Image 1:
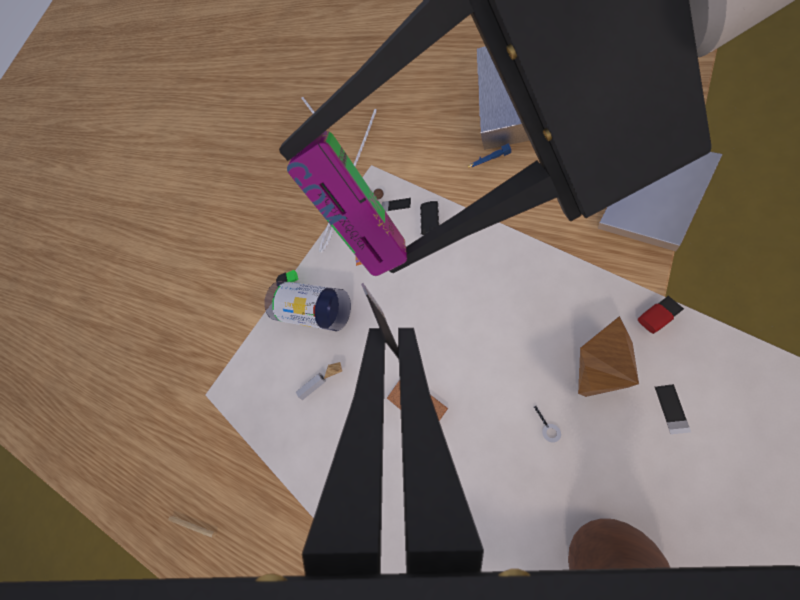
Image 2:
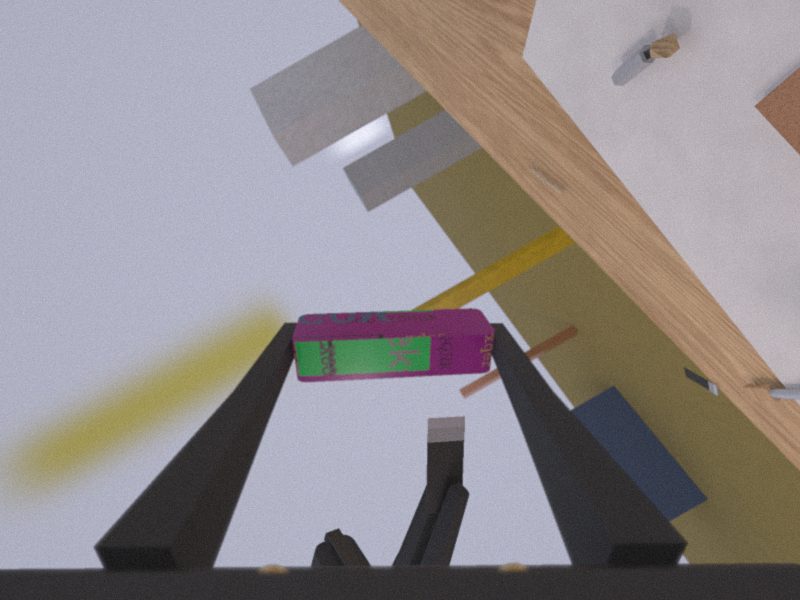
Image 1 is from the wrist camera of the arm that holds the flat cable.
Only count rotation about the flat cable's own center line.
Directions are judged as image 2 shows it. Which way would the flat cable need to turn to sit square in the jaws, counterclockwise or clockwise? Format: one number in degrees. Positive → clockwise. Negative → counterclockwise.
-29
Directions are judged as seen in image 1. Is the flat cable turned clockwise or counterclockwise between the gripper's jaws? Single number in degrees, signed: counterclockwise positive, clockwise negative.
+29
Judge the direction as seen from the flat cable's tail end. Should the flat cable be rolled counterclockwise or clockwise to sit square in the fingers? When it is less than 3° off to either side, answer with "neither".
Clockwise
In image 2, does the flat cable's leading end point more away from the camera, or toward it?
Toward
